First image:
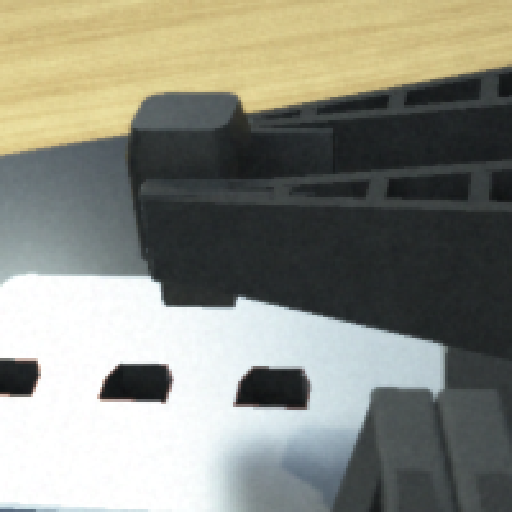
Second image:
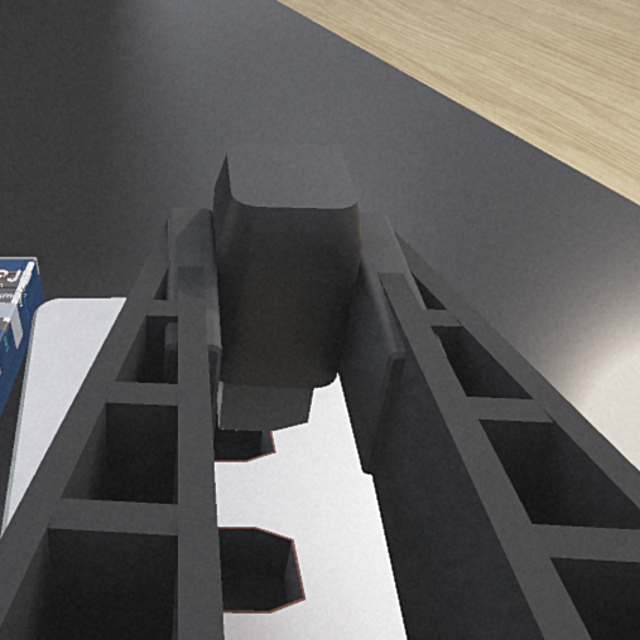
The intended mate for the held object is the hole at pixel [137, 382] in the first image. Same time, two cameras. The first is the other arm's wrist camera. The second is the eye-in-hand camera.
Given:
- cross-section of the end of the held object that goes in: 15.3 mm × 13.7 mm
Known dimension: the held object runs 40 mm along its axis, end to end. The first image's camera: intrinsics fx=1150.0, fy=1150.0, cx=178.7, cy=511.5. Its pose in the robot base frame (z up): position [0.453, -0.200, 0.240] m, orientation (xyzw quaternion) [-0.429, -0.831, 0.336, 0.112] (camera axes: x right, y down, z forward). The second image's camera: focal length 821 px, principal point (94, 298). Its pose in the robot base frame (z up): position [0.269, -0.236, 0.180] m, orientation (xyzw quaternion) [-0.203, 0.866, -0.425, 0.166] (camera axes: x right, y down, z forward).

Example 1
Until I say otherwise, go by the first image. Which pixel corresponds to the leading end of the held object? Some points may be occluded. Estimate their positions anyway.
(205, 290)
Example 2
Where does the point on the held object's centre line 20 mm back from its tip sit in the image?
(195, 204)
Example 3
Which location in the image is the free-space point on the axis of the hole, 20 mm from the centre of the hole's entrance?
(127, 308)
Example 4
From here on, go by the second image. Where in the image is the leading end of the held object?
(260, 398)
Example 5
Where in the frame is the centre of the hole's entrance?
(233, 430)
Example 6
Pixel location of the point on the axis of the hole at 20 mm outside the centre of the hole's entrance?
(241, 351)
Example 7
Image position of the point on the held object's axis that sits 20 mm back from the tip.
(273, 295)
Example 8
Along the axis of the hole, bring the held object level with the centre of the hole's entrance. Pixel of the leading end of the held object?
(246, 501)
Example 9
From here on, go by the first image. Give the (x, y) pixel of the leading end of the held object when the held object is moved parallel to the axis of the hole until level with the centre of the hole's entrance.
(213, 383)
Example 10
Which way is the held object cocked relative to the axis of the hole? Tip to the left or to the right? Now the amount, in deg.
1.5° right
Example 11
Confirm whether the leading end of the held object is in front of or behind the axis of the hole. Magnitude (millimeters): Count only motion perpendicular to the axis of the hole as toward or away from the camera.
3.7 mm in front
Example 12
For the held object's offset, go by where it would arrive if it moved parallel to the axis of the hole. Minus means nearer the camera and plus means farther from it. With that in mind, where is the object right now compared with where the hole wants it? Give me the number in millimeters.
-3.7 mm
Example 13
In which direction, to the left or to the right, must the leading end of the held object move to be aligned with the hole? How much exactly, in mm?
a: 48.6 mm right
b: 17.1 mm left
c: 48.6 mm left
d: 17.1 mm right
b
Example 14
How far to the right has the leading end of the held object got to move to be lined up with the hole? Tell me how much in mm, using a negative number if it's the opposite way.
-17.1
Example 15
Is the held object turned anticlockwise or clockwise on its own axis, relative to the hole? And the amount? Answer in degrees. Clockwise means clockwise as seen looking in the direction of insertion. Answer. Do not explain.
3.3° clockwise
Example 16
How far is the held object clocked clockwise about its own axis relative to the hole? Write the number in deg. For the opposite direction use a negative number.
3.3
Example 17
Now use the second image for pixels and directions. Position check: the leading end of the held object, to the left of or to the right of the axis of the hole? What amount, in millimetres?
4.0 mm right
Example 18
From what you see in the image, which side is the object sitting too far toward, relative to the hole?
The right
